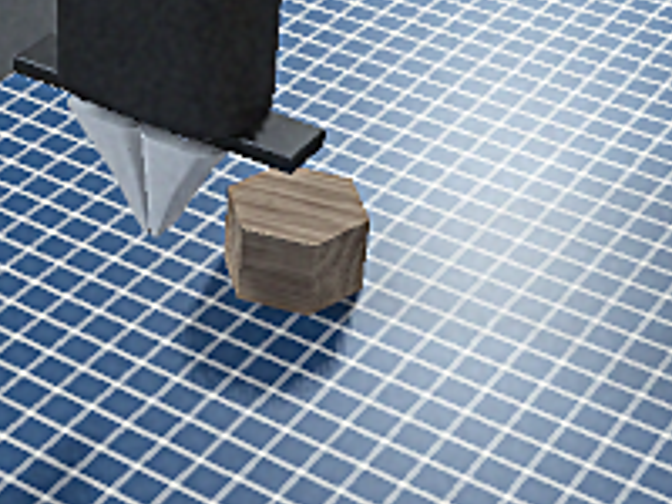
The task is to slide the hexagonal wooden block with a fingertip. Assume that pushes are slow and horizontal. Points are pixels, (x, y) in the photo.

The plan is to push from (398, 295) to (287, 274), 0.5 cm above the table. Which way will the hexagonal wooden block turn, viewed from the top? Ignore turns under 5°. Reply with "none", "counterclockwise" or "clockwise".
clockwise
